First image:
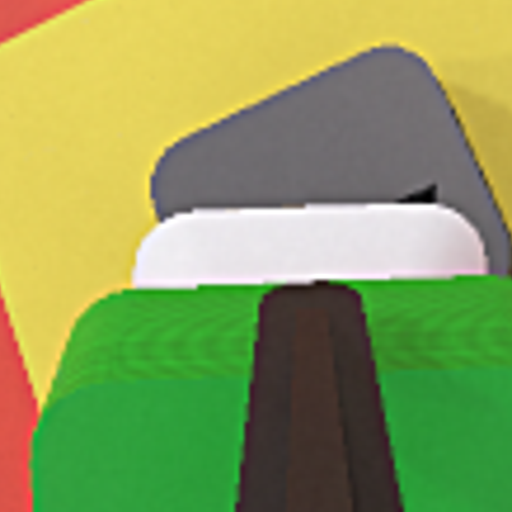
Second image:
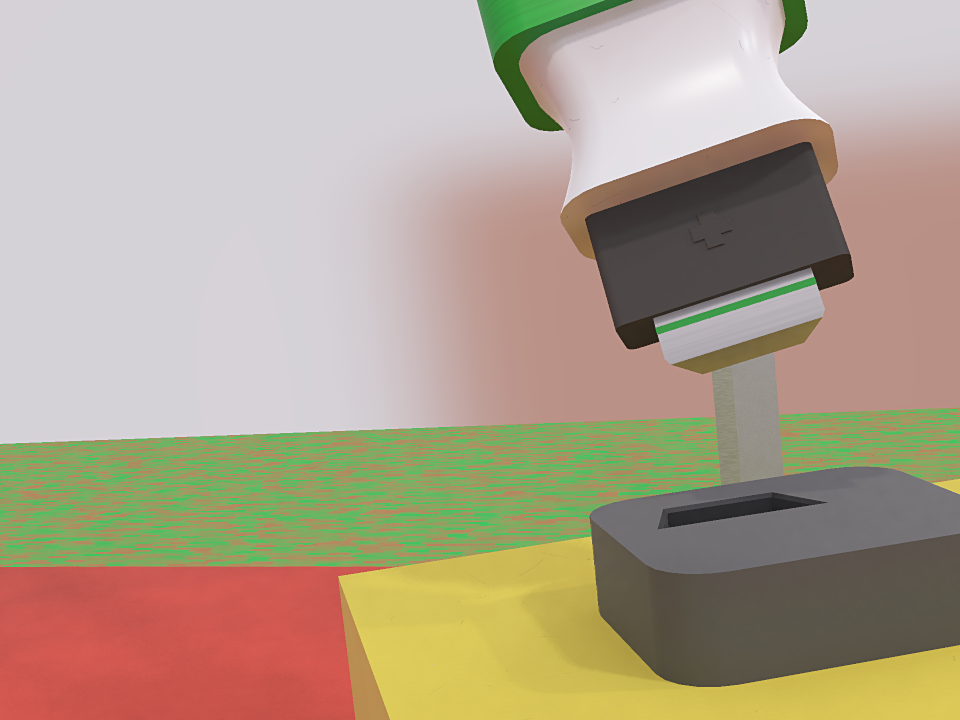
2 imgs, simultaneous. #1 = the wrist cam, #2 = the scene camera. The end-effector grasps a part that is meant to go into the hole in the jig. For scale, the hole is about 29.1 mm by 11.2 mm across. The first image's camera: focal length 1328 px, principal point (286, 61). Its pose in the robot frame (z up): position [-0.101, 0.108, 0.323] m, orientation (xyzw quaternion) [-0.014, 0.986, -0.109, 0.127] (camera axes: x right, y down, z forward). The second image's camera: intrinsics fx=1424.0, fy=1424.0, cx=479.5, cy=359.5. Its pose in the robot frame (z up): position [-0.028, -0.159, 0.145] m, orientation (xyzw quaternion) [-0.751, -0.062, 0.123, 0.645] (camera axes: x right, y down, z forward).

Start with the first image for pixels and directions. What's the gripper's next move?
Swing the part's rear end 13 degrees to the left and 27 degrees toward the top of the picture, pivoting on its tip. Turn it 24 degrees anticlockwise, as seen from its rear end. Shift the part 5 mm to the right. Then guide it straight in.

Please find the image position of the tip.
(308, 235)

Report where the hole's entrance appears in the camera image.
(372, 249)

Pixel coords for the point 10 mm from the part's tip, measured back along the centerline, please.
(309, 258)

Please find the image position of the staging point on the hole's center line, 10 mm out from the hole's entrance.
(362, 244)

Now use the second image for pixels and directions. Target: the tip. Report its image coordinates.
(749, 350)

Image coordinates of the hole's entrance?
(730, 508)

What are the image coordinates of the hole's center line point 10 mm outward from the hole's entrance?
(726, 452)

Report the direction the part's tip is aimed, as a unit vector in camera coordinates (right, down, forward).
[0.21, 0.90, -0.37]

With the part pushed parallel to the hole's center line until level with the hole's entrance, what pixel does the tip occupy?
(762, 506)

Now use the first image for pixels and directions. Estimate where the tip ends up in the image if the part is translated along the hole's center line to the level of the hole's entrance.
(343, 249)
